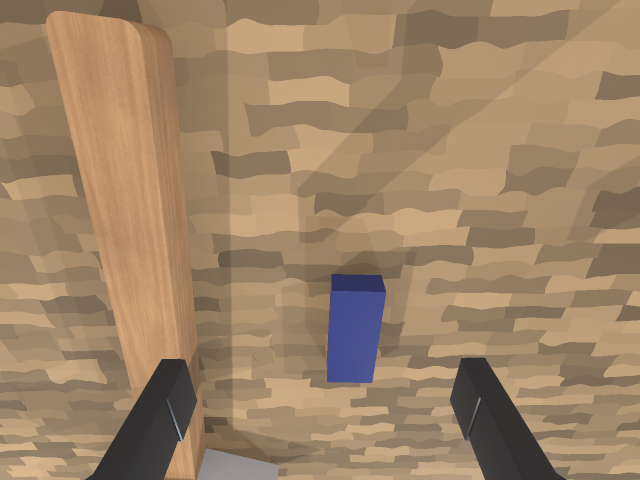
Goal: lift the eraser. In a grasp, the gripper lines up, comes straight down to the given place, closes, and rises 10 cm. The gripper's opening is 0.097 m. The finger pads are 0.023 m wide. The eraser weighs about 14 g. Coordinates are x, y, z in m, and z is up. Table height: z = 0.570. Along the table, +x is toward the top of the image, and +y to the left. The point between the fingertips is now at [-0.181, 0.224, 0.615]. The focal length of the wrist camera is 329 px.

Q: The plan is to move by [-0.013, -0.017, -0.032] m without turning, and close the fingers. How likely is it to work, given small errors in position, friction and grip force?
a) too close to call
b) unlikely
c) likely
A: a

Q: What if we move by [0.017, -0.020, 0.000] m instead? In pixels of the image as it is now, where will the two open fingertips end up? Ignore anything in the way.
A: [240, 348] and [522, 347]

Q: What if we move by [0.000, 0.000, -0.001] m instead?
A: [192, 379] and [454, 378]

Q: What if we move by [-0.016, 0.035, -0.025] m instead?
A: [139, 358] and [351, 357]

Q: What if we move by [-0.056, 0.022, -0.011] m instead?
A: [176, 439] and [378, 438]
